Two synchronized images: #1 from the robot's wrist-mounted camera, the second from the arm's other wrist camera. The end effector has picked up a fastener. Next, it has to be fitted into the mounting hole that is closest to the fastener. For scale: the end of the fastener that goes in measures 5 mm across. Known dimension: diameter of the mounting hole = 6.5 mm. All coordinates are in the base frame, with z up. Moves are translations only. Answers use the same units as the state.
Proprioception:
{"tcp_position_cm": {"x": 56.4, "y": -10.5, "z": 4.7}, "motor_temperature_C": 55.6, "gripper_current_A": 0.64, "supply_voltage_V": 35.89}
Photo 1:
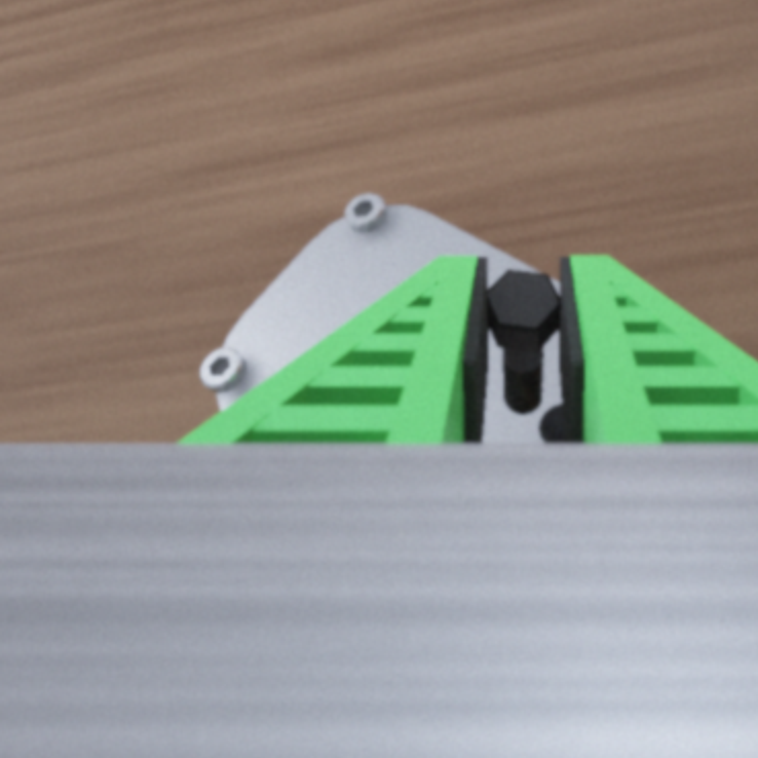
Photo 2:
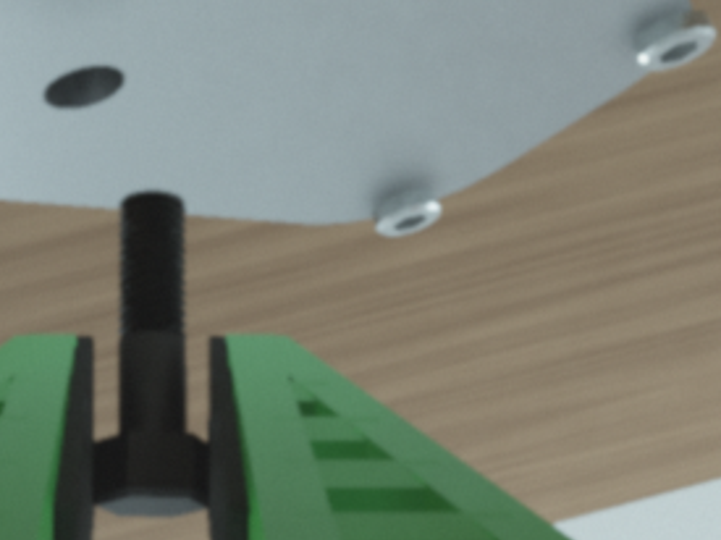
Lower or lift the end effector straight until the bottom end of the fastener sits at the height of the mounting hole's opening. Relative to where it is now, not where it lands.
{"x": 0.0, "y": 0.0, "z": -1.1}
